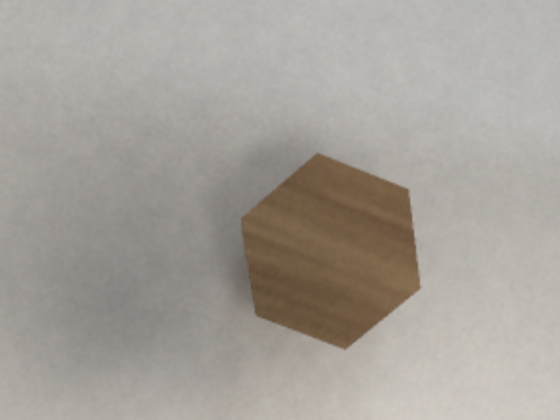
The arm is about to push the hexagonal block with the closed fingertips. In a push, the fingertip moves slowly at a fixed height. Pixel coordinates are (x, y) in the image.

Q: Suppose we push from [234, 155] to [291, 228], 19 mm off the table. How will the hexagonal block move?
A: It slides along with almost no turn.
